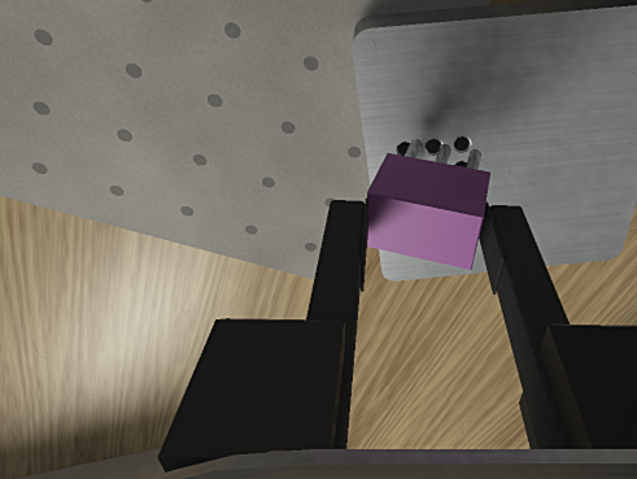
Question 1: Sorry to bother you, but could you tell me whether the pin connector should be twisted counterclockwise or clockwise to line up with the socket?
Counterclockwise

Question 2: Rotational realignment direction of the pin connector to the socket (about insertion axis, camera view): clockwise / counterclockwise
counterclockwise

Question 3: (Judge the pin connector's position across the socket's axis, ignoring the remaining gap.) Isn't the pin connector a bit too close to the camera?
Yes

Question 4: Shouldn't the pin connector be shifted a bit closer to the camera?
No

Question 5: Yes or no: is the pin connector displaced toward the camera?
Yes

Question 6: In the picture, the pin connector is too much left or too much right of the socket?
Too much right

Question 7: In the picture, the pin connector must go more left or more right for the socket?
More left

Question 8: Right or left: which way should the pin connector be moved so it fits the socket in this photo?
left

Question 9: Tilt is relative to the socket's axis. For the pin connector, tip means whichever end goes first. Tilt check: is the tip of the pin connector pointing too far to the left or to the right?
right
